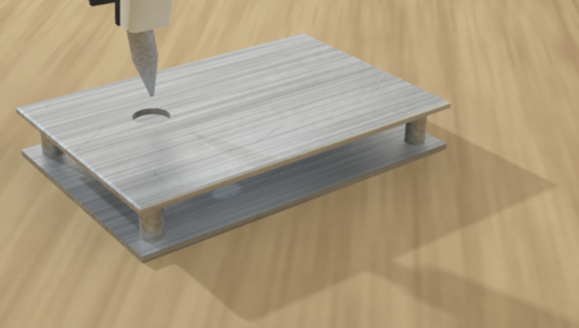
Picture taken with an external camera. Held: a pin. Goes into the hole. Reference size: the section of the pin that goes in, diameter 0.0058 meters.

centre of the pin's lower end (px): x=152, y=95
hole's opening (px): x=151, y=116
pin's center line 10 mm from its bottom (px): x=144, y=52
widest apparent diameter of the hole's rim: 38 px
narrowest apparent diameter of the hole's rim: 16 px

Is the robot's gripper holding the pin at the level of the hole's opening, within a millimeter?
no
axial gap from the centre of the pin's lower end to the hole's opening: 5.3 mm
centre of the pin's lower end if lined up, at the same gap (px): x=150, y=94
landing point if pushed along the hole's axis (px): x=153, y=117

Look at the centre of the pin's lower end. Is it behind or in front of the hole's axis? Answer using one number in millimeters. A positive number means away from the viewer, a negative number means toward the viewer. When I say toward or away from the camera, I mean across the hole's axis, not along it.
-0.7

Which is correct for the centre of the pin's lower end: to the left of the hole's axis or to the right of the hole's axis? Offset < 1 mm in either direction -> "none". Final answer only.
none

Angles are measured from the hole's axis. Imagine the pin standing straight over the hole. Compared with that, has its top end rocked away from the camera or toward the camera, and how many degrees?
Away from the camera, 6 degrees.

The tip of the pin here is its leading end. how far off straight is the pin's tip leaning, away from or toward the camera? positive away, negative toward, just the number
-6°

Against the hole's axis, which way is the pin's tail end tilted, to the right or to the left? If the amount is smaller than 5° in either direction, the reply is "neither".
left

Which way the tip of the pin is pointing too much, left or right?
It points too much to the right.
